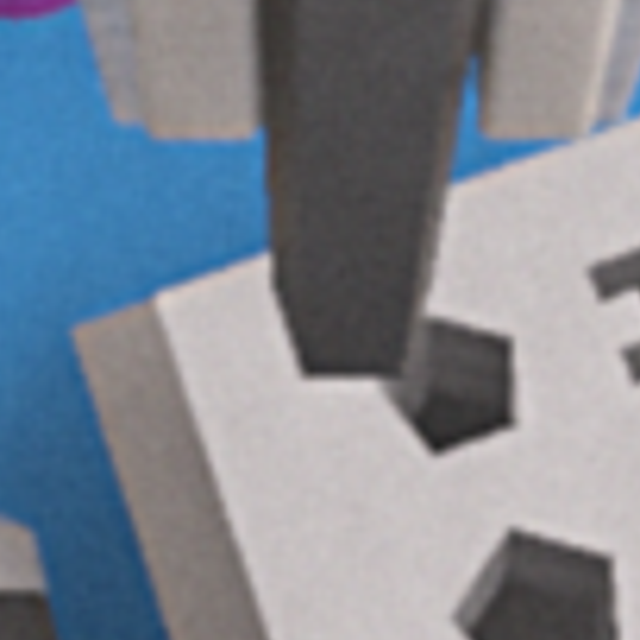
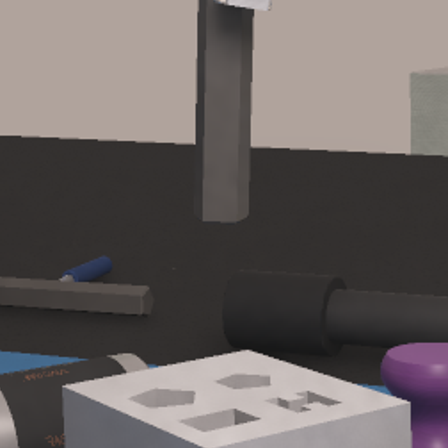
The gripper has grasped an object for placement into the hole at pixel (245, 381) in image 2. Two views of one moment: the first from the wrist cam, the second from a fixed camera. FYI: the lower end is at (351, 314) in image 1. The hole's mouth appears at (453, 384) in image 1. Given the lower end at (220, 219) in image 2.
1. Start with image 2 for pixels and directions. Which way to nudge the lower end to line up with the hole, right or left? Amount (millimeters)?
5.5 mm right
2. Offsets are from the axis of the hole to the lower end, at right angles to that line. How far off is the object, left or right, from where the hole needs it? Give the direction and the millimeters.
5.5 mm left
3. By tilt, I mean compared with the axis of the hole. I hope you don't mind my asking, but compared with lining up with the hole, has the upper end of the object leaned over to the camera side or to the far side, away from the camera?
Camera side
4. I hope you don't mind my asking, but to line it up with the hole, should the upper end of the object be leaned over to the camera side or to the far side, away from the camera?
Far side
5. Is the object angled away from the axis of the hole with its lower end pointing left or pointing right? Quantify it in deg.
3 degrees left
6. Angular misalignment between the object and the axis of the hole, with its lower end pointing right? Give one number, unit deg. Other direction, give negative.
-3
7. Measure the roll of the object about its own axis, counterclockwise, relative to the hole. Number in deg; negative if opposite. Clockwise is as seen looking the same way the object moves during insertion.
-20
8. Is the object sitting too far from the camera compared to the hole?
Yes
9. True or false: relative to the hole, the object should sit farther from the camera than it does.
False
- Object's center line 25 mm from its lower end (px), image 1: (356, 228)
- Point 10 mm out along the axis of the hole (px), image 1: (453, 363)
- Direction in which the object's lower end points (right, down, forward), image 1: [0.00, 0.39, 0.92]
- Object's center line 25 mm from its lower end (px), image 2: (222, 130)
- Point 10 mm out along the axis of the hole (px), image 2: (244, 345)
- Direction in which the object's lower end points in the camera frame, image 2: [-0.01, 0.98, 0.20]
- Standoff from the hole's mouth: 43.8 mm
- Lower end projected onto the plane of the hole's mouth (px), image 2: (225, 373)
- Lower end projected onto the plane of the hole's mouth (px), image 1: (370, 413)
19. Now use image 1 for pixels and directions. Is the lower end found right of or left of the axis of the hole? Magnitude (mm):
9.4 mm left
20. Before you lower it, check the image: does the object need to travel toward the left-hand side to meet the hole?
No
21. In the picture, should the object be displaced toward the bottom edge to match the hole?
No
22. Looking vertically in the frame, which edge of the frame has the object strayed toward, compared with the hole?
The bottom edge
